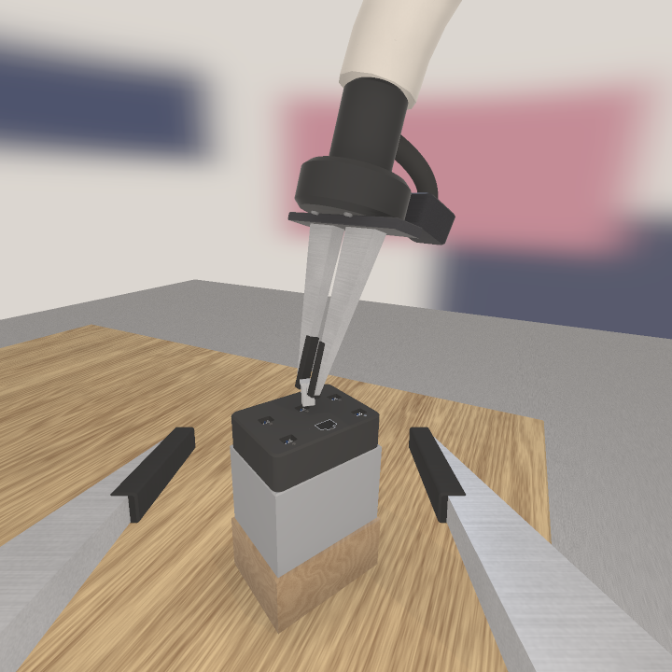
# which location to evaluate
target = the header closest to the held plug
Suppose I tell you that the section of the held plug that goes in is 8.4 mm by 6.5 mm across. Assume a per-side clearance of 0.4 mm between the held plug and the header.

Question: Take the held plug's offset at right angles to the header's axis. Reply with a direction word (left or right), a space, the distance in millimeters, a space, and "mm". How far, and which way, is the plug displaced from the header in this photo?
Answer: right 4 mm
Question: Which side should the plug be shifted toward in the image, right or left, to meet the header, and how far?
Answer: Left, 4 mm
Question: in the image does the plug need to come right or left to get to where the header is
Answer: left
